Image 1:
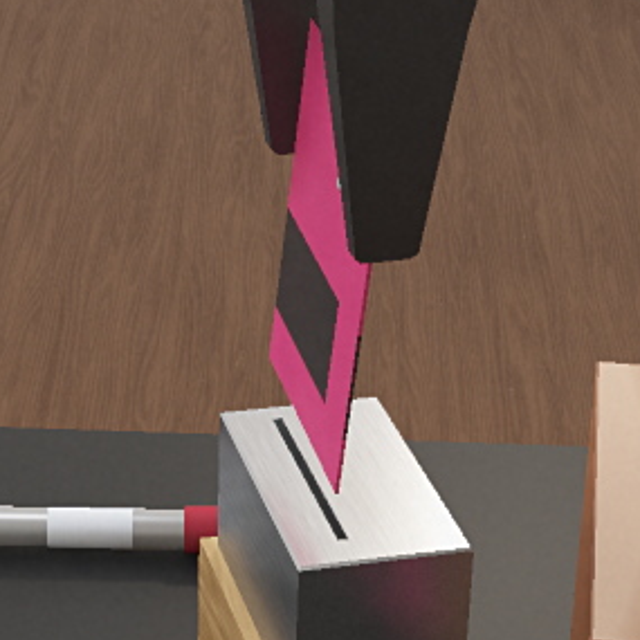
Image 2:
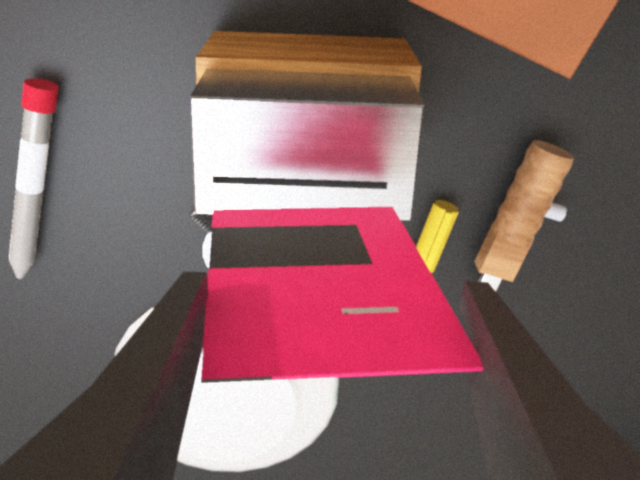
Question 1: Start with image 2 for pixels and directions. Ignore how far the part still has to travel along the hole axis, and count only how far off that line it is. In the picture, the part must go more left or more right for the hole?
More left
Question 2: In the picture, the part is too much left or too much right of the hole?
Too much right
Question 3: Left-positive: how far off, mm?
-1.5 mm
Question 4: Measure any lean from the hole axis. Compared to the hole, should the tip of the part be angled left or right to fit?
Right.
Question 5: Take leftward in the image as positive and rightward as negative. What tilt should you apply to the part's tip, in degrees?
-6°
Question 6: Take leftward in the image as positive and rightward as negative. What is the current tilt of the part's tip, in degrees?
6°
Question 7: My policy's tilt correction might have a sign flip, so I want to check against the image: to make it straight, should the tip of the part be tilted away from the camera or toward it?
The tip should be tilted toward the camera.
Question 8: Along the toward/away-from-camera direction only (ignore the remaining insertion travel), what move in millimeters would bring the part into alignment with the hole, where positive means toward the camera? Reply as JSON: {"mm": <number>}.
{"mm": 2.4}
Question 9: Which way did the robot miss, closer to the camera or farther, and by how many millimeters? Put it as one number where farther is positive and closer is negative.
+2.4 mm
